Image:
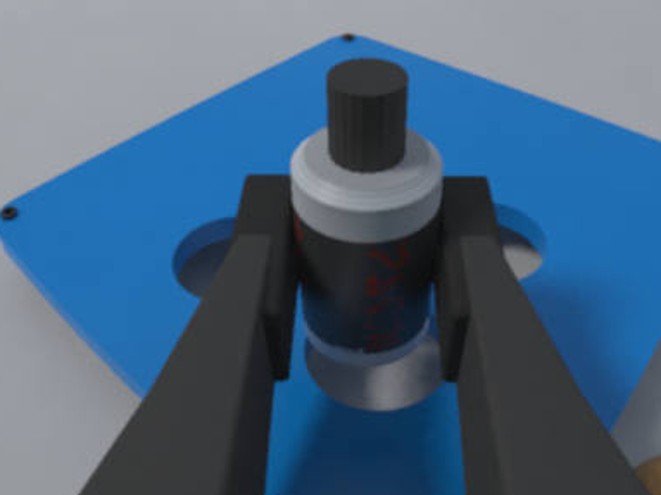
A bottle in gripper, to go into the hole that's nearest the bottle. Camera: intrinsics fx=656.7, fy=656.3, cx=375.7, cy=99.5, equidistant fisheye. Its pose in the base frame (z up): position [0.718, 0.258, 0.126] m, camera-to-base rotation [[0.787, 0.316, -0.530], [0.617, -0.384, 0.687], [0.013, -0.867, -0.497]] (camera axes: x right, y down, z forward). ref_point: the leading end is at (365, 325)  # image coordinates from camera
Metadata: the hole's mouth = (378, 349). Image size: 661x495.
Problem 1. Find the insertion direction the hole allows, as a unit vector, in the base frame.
[0.00, 0.00, -1.00]
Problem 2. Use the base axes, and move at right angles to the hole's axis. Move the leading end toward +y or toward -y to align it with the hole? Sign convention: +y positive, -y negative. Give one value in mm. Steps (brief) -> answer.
Move to the right ≈ 2.3 mm, along [0.79, 0.61, 0.00]
Move further from the camera ≈ -0.1 mm, along [-0.61, 0.79, 0.00]
y: 2.3 × 0.61 + -0.1 × 0.79 = 1.3 mm
So: 1.3
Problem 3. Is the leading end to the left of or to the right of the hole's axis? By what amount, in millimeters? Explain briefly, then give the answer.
Leading end at (365, 325), hole at (378, 349)
Gap along the axis ≈ 6.8 mm
Pushed straight in, it lands at (365, 348)
Its miss has a component of 12.4 px to the left
Scale that way ≈ 5.47 px/mm
Offset = 12.4 / 5.47 = 2.3 mm
So: 2.3 mm left
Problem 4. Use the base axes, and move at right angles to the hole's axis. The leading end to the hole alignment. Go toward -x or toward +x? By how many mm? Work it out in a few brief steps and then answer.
Move to the right ≈ 2.3 mm, along [0.79, 0.61, 0.00]
Move further from the camera ≈ -0.1 mm, along [-0.61, 0.79, 0.00]
x: 2.3 × 0.79 + -0.1 × -0.61 = 1.9 mm
So: 1.9 mm +x
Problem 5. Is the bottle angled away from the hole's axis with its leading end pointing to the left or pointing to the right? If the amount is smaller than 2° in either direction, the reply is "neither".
neither
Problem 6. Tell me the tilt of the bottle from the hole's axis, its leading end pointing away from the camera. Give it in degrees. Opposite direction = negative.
0
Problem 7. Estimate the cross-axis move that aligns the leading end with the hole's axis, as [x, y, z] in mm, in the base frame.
[1.8, 1.3, 0.0]
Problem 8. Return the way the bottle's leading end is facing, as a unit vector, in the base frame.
[0.00, 0.00, -1.00]
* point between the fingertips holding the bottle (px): (366, 213)
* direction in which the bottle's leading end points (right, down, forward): [-0.01, 0.87, 0.50]
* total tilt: 0°
